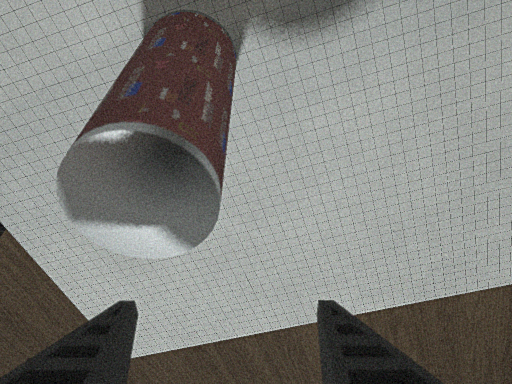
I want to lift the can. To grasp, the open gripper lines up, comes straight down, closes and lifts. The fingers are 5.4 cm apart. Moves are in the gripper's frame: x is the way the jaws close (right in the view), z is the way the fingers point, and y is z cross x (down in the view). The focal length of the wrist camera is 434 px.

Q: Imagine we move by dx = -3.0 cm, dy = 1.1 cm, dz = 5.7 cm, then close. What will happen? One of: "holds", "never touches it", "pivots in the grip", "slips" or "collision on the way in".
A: slips

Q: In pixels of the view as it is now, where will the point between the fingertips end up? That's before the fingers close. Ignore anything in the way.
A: (164, 214)

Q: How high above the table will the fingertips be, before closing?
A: 10.6 cm

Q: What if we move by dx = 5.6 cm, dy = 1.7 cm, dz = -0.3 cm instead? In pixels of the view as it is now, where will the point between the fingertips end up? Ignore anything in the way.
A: (407, 348)

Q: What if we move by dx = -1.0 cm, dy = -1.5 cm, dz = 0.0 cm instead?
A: (187, 272)

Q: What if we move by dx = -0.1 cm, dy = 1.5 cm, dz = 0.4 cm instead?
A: (226, 327)

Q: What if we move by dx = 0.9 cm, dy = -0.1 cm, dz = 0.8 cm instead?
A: (256, 284)

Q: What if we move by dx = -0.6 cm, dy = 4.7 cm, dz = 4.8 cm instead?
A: (225, 287)

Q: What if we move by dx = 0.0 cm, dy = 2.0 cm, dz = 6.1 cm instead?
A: (237, 224)

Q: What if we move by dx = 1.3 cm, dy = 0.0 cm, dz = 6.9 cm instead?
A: (266, 175)

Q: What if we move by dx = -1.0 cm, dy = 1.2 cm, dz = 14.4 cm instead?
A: (224, 118)
